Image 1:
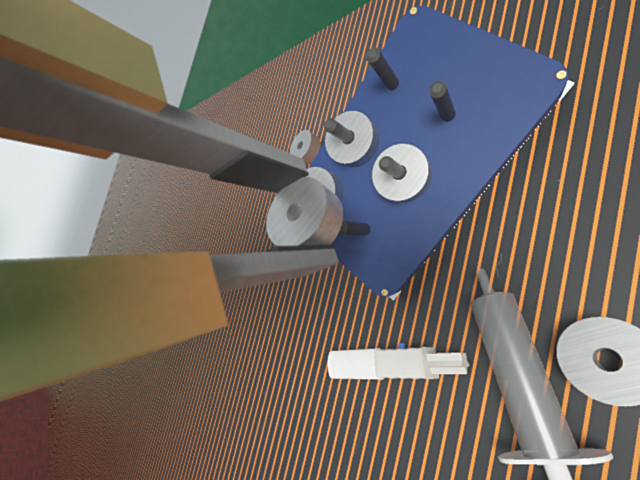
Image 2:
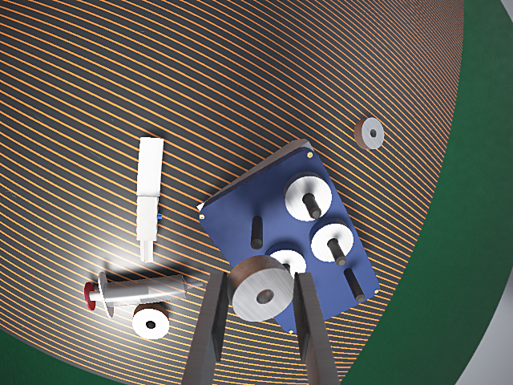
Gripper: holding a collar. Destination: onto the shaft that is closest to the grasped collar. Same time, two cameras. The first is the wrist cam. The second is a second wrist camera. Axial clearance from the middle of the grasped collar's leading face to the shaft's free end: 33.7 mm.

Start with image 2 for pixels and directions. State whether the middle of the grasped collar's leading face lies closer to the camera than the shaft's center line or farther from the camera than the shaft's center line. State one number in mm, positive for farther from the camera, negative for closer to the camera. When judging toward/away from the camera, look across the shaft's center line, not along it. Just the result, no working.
+2.6
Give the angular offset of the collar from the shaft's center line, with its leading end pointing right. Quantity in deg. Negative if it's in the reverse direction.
-21
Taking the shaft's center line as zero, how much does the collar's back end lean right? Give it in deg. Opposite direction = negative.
+21
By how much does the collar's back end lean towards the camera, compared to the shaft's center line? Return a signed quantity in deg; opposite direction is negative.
+1
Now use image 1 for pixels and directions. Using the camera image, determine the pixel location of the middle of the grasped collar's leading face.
(312, 222)
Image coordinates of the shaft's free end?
(339, 227)
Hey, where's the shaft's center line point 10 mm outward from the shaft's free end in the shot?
(331, 226)
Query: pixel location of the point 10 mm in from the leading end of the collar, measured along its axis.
(299, 214)
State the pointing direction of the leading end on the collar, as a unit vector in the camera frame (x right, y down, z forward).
[0.58, 0.33, 0.75]
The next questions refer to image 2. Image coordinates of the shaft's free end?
(256, 245)
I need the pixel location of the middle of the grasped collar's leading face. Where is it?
(255, 281)
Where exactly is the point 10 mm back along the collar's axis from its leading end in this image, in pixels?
(262, 293)
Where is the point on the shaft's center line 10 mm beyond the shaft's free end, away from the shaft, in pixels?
(256, 254)
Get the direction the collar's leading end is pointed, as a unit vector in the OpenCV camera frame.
[-0.35, -0.29, 0.89]
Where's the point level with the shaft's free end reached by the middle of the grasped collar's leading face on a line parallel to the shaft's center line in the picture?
(256, 249)
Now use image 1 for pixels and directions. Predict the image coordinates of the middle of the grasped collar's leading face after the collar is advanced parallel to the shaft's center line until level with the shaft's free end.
(343, 225)
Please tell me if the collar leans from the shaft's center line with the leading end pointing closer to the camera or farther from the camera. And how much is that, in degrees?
closer, 10°
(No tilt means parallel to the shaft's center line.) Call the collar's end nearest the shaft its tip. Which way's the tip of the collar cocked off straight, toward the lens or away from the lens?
Toward
